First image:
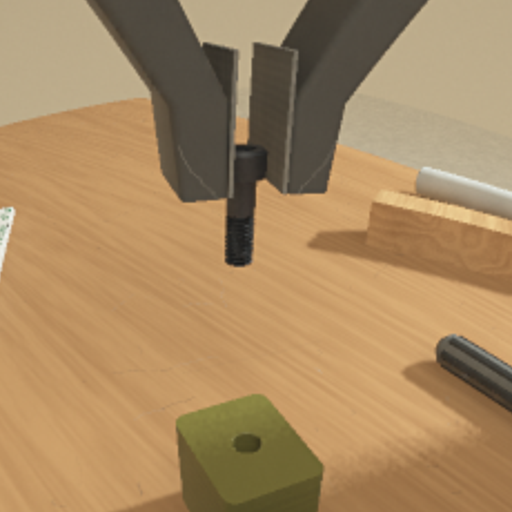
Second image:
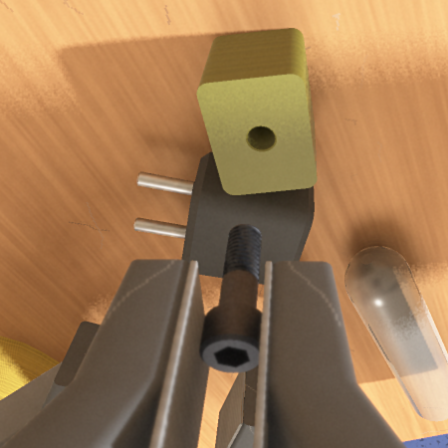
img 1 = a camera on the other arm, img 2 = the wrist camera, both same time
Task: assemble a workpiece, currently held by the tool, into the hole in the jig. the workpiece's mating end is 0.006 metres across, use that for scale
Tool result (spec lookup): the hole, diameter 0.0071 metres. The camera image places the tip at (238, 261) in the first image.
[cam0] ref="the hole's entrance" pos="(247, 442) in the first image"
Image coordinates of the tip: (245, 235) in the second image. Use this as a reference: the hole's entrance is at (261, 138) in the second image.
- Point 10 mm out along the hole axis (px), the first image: (247, 409)
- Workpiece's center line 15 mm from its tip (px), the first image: (241, 194)
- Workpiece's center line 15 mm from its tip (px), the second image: (238, 302)
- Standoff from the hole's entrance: 43.5 mm
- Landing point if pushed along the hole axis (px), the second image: (259, 110)
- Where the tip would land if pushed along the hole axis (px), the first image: (236, 421)
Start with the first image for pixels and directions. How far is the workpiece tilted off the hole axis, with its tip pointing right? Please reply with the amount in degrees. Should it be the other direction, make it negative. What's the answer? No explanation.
0
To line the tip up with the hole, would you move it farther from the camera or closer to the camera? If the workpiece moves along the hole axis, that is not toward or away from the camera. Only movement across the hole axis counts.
Closer
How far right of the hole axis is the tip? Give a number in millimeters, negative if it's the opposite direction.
-2.7
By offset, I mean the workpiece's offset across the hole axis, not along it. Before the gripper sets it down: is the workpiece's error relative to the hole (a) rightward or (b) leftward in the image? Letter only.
b
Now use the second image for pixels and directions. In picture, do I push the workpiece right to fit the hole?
Yes
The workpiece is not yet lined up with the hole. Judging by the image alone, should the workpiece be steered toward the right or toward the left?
Toward the right
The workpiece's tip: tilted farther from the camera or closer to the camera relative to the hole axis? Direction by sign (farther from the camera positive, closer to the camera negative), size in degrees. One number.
0
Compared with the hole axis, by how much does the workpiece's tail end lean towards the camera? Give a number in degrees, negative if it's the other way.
0
